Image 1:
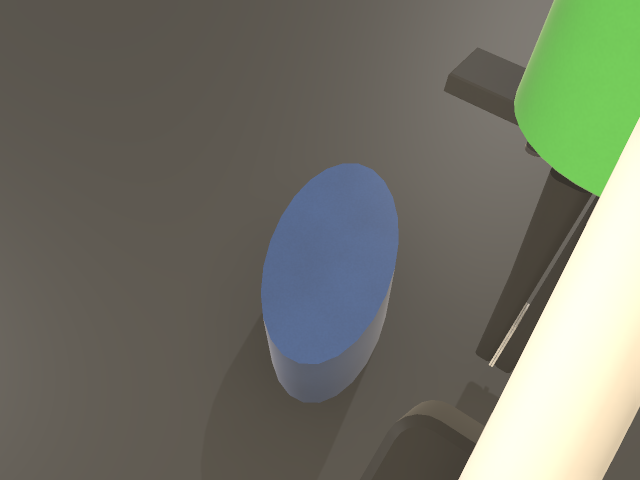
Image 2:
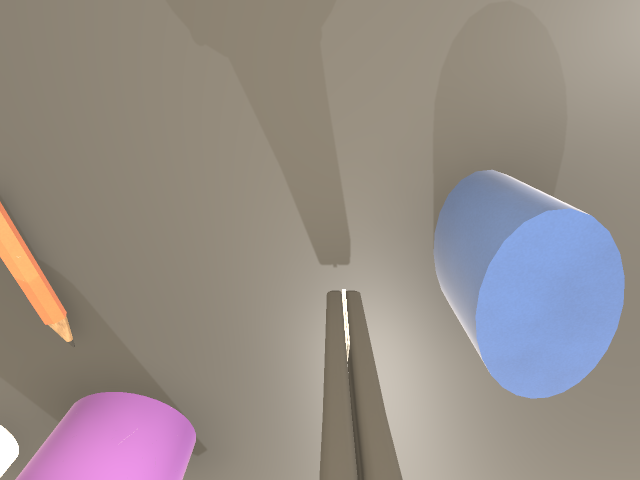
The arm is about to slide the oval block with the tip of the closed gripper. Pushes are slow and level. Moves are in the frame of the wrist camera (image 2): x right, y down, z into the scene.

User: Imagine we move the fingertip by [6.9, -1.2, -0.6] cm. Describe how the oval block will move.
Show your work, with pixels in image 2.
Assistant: The push goes from [342, 298] to [508, 273].
In image 2, it goes mostly right.
The center of mass is at [512, 285]. Projected to the push's height, it's at [501, 274].
The push's line passes through the center of mass.
Pushing right, through the center of mass, slides it with almost no turn.
Answer: It slides along with almost no turn.

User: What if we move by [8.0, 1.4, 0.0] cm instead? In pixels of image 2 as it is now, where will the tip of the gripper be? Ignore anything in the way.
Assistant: [524, 329]

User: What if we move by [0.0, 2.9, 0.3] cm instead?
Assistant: [342, 361]

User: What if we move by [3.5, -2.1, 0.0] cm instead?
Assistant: [422, 251]

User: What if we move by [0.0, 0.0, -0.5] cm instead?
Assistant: [343, 300]
